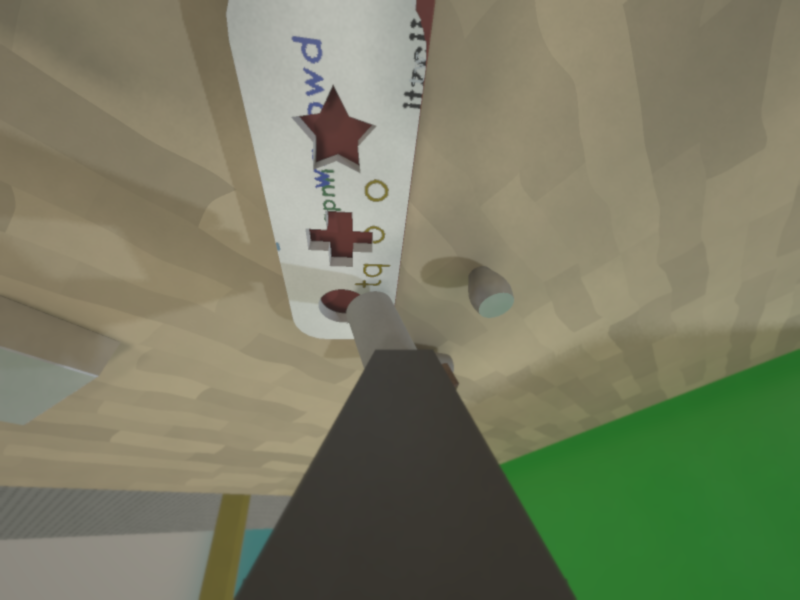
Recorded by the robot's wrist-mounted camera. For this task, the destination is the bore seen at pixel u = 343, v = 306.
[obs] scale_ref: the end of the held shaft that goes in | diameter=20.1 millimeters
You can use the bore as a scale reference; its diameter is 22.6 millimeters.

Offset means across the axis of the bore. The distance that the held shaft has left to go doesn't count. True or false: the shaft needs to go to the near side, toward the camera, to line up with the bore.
False
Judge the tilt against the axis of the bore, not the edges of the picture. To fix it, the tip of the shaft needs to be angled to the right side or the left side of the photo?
It needs to be angled to the right side.
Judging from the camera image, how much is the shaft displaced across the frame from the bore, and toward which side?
11.7 mm toward the right
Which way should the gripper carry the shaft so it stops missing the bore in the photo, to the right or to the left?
It should carry it to the left.
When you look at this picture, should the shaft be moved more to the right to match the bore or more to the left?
left
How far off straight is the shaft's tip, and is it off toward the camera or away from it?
3°, away from the camera
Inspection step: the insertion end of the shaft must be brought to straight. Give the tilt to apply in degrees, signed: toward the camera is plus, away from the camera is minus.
3°
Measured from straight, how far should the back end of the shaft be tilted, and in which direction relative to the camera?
3°, away from the camera
